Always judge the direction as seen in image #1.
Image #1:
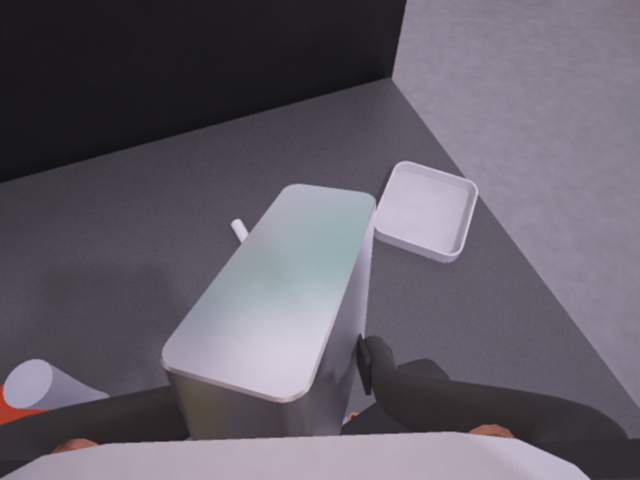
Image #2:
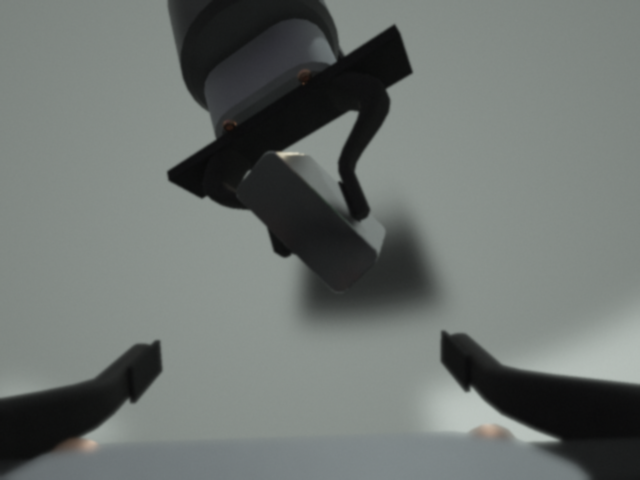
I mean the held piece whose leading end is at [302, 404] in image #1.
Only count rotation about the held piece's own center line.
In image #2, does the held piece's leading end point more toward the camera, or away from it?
toward
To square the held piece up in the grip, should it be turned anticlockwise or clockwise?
anticlockwise
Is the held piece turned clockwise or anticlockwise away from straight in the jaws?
clockwise
